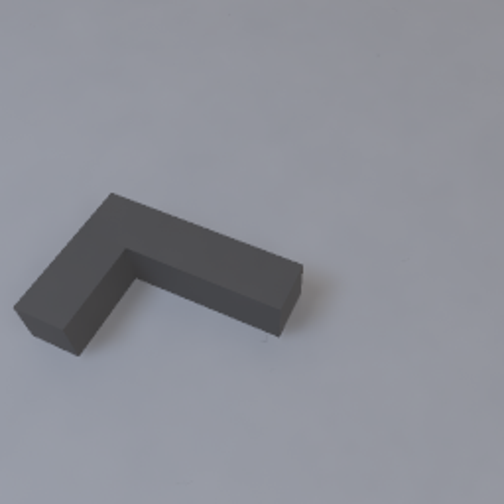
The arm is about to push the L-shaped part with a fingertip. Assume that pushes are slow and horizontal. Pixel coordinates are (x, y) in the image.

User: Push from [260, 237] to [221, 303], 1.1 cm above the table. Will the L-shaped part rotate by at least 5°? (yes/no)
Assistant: yes
